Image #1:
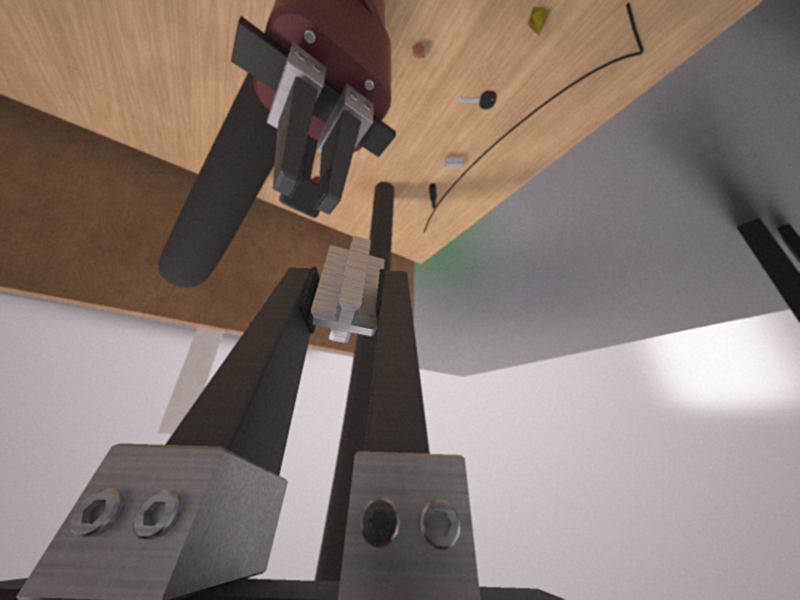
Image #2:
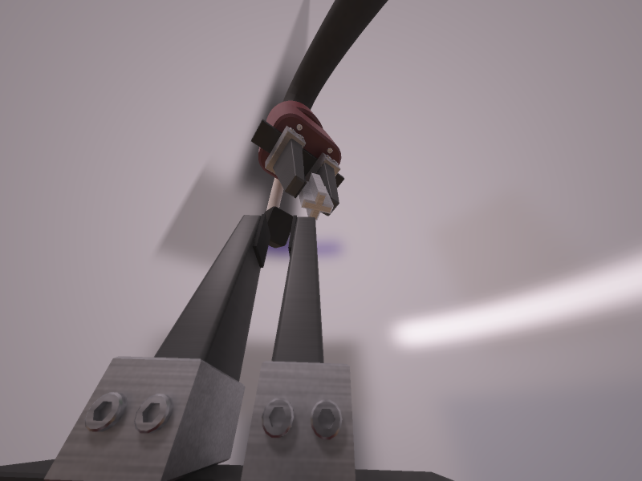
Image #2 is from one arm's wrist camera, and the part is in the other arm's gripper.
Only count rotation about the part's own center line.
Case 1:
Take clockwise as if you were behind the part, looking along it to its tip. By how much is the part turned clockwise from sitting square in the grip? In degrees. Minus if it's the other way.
18

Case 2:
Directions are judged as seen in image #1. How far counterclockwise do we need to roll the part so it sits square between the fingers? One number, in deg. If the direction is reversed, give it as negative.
18
